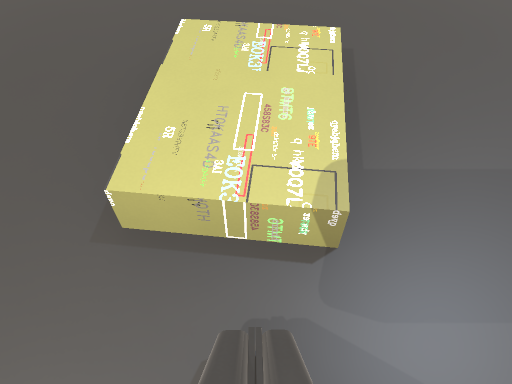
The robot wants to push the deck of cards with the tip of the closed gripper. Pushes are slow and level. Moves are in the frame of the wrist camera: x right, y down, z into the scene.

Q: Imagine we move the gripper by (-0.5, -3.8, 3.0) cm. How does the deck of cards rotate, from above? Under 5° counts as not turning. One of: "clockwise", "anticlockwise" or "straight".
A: straight

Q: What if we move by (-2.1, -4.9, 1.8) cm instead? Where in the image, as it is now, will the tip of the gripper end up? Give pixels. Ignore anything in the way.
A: (172, 133)

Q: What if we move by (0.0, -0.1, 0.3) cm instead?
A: (255, 340)

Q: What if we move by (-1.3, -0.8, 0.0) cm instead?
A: (194, 315)
